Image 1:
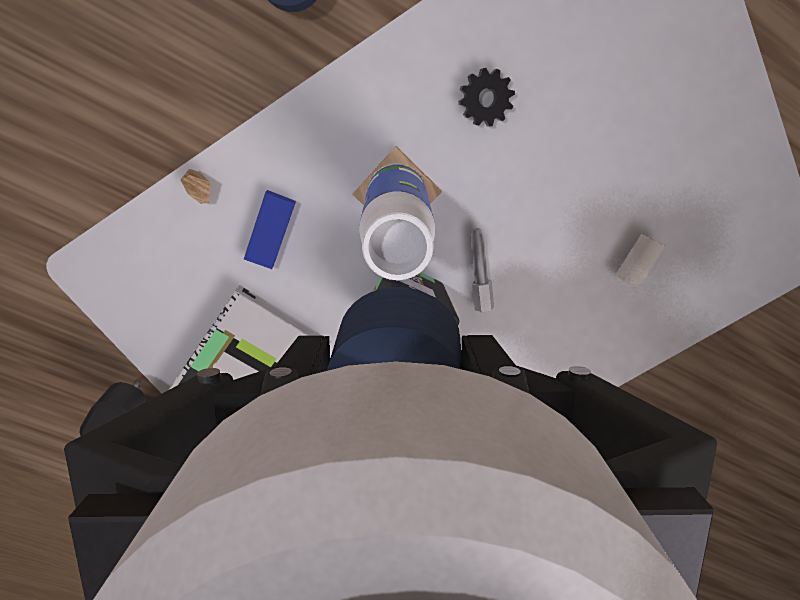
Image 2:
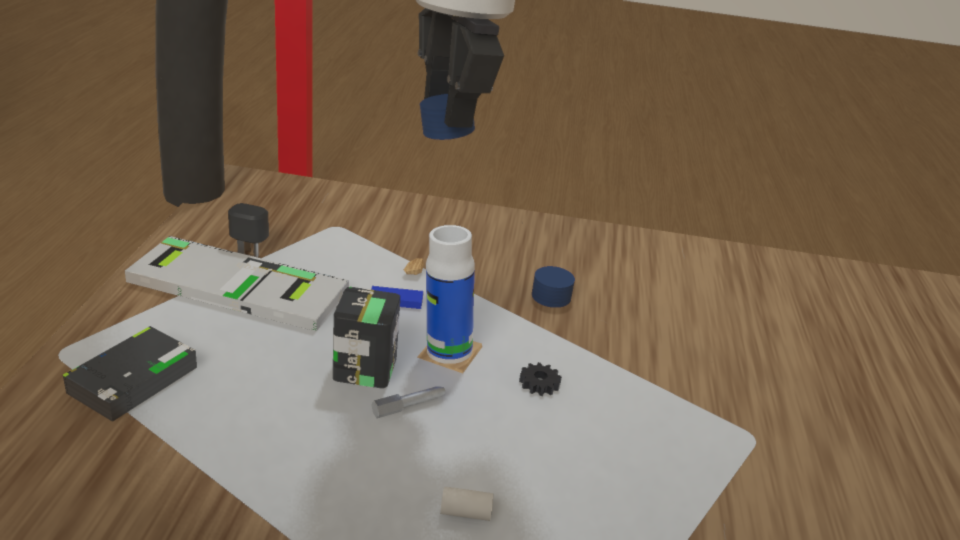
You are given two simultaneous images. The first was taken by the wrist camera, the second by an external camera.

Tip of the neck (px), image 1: (397, 247)
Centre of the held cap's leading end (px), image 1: (399, 339)
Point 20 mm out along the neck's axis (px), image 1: (398, 263)
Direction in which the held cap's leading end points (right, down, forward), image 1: [0.05, -0.48, 0.87]
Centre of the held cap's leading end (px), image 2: (449, 131)
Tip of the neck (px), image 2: (450, 234)
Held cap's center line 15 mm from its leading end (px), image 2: (446, 109)
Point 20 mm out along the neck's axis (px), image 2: (450, 209)
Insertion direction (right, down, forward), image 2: [-0.02, 0.87, 0.49]
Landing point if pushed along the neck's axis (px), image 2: (448, 234)
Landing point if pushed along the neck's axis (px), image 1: (397, 250)

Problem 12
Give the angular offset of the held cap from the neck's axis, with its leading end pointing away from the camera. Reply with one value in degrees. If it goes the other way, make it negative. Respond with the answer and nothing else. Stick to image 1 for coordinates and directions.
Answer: -5

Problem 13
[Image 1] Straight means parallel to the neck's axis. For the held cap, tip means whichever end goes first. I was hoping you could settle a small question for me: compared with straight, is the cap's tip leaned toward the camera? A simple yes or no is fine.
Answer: Yes

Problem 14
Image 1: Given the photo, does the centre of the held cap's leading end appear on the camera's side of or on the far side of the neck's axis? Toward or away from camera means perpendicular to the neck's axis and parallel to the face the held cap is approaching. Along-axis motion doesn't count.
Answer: Far side

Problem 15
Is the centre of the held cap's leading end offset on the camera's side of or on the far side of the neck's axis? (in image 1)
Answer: Far side

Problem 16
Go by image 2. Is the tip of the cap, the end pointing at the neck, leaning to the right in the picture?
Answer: Yes
